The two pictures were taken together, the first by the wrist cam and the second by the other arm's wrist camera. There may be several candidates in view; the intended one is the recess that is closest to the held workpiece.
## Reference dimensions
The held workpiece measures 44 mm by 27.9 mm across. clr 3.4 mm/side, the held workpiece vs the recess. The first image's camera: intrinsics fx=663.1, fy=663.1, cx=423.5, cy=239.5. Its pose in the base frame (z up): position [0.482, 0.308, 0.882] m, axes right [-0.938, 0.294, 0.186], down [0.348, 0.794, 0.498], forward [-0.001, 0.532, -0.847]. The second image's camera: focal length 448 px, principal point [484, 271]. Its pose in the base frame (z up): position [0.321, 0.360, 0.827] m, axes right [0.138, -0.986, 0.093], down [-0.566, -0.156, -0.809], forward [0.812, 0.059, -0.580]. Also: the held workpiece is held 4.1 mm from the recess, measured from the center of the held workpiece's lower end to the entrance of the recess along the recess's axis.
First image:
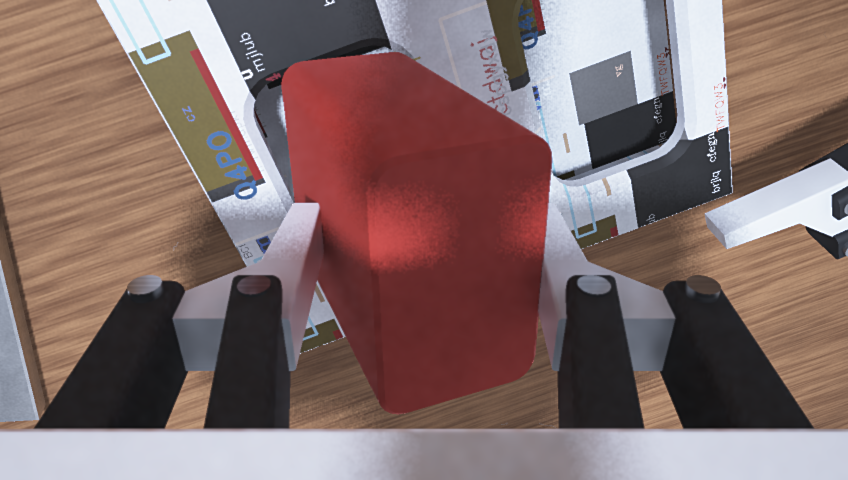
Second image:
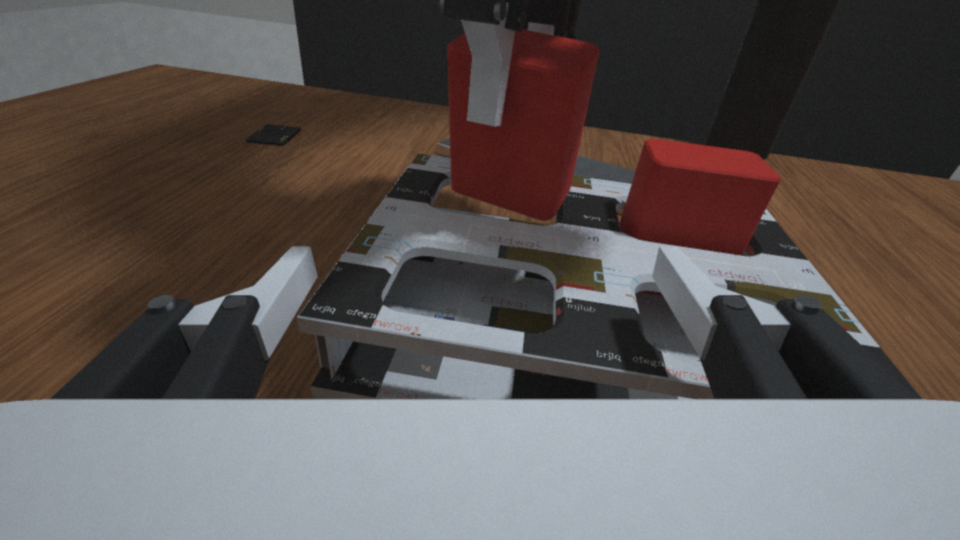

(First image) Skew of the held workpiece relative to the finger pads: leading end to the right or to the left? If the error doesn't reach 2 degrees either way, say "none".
Left

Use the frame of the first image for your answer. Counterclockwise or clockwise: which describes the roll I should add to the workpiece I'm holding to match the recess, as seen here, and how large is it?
Counterclockwise, 17°.

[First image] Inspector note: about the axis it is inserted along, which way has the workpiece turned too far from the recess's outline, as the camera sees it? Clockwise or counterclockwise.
clockwise

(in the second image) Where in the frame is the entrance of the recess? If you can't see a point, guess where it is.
[496, 196]

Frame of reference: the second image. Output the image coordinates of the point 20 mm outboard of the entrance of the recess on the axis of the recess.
[502, 149]

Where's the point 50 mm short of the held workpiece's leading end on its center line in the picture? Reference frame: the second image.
[522, 63]

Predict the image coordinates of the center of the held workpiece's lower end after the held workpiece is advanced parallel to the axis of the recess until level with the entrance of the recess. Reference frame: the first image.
[352, 151]

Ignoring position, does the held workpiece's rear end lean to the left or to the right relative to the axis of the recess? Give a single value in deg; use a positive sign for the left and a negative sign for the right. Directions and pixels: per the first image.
-12

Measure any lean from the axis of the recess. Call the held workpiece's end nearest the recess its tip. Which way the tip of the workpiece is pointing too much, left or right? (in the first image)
It points too much to the left.

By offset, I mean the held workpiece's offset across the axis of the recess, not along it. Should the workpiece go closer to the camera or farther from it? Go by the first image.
Farther

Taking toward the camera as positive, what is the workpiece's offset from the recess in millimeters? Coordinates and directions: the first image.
5.3 mm

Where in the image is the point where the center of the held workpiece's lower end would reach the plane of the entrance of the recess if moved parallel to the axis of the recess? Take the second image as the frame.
[509, 197]

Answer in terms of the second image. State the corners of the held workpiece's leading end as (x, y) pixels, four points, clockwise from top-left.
[478, 158], [570, 186], [548, 223], [449, 190]

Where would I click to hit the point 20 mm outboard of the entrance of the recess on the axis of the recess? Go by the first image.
[372, 212]

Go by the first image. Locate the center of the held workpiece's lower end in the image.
[354, 158]

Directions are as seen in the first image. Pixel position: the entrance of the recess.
[361, 171]

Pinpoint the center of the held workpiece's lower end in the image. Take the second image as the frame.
[510, 188]

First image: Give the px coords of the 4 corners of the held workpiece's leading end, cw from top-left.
[282, 66], [408, 53], [412, 233], [304, 255]

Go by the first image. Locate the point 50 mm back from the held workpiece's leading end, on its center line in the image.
[449, 269]

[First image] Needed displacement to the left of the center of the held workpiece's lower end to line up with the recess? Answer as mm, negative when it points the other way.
-0.9

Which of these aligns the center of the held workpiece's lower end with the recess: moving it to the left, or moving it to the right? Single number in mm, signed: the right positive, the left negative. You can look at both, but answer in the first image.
+0.9
